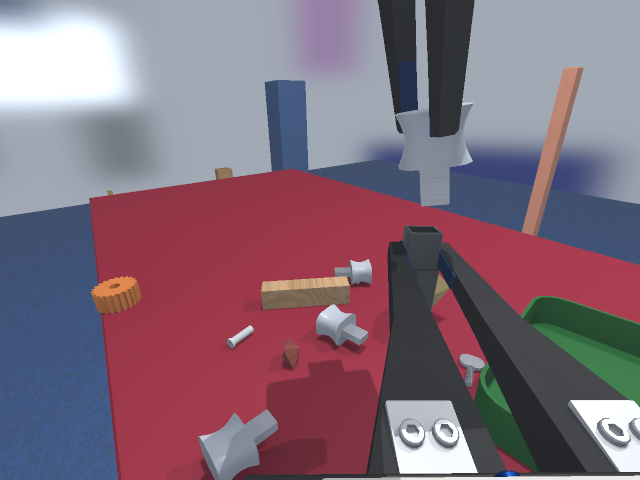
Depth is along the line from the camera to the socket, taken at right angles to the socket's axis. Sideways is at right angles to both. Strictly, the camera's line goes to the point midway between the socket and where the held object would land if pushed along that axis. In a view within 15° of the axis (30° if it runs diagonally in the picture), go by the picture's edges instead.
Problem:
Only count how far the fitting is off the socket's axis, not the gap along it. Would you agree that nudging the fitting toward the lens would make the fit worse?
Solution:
Yes
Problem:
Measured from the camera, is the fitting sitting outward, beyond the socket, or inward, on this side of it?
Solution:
Inward
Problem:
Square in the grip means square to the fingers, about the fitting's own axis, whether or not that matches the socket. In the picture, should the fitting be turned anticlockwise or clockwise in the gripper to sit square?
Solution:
anticlockwise
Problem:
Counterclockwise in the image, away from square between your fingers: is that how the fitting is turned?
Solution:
No
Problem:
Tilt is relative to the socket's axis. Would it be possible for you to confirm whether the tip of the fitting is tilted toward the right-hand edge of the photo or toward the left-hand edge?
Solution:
It is tilted toward the right-hand edge.
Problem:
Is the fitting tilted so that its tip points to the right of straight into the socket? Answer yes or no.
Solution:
yes
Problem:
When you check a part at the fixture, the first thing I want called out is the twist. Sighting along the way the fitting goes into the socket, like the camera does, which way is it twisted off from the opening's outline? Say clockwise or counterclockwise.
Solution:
clockwise
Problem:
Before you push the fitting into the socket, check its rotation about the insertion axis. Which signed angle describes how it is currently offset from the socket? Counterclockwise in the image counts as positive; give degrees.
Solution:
-15°
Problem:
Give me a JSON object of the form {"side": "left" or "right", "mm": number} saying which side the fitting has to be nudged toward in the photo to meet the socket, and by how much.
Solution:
{"side": "left", "mm": 2.9}
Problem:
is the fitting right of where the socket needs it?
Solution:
yes
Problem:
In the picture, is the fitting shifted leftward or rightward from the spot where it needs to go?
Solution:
It's shifted rightward.
